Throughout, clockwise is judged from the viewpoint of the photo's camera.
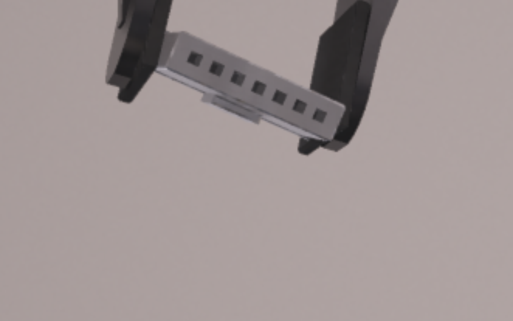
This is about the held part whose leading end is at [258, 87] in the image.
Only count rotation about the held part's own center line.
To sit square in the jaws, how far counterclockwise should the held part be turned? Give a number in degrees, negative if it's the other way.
7

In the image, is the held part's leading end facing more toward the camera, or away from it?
toward

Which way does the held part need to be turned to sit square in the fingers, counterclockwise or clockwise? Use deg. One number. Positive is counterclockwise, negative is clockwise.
7
